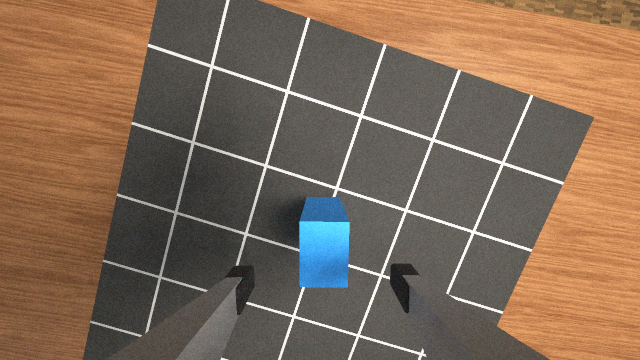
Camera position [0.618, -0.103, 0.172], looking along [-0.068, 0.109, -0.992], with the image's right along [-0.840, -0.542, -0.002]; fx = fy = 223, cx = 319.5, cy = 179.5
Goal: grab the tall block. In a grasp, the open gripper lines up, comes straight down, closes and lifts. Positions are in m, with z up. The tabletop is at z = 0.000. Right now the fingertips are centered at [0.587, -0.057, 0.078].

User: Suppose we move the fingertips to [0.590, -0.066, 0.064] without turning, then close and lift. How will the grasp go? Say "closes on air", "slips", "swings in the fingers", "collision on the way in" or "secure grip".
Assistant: closes on air

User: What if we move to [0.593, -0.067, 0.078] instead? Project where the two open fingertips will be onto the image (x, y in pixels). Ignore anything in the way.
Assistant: [252, 251] and [390, 249]

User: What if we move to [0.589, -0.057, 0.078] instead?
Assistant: [250, 273] and [386, 272]
